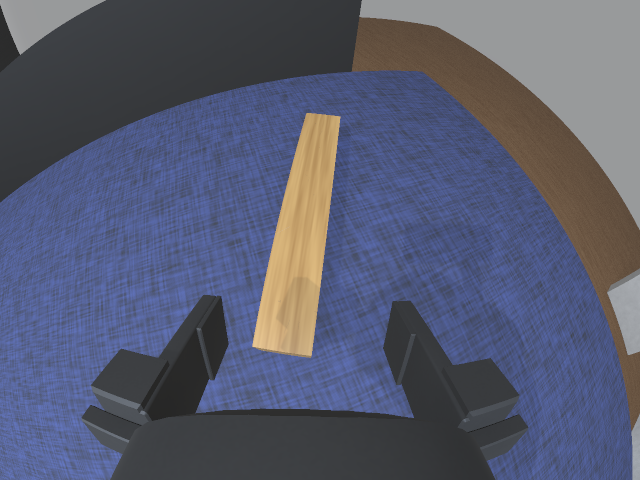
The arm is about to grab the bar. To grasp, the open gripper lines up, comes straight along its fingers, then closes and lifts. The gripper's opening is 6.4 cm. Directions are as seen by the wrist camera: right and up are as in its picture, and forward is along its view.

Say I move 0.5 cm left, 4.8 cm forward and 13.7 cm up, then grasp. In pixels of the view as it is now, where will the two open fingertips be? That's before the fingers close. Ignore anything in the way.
(255, 77) and (354, 79)

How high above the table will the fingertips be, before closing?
9.6 cm

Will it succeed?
No
